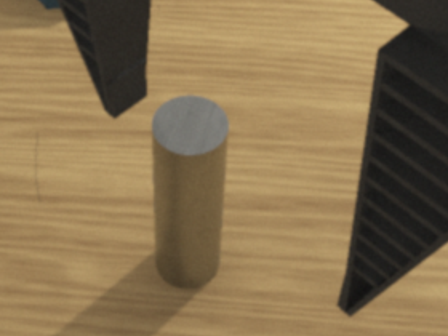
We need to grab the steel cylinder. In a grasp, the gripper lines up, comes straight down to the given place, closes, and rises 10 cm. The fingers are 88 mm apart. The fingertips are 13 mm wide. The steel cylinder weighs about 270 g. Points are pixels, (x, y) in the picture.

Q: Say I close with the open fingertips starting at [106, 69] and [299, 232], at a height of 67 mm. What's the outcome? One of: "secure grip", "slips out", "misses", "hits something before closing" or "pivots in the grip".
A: secure grip
